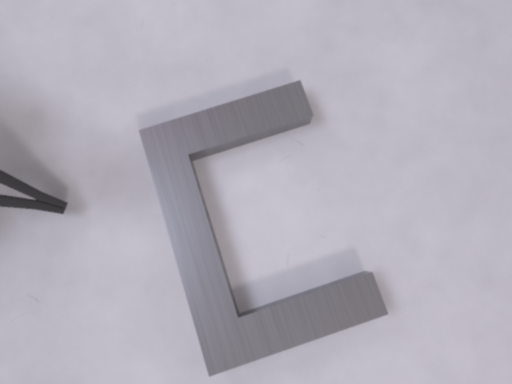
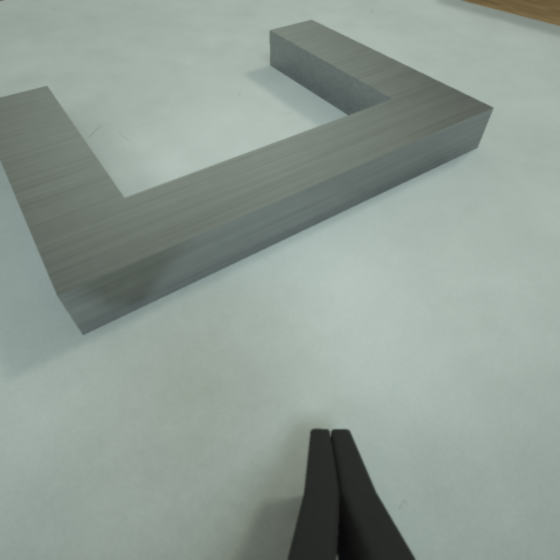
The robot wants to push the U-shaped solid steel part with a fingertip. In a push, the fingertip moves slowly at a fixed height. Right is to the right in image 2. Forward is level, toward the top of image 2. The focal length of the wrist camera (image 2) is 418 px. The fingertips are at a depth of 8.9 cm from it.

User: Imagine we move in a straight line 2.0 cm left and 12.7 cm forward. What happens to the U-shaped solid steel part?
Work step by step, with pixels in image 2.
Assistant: The push goes from (329, 461) to (255, 139).
In image 2, it goes mostly up.
The center of mass is at (253, 142).
The push's line passes through the center of mass.
Pushing up, through the center of mass, slides it with almost no turn.
Answer: It slides along with almost no turn.
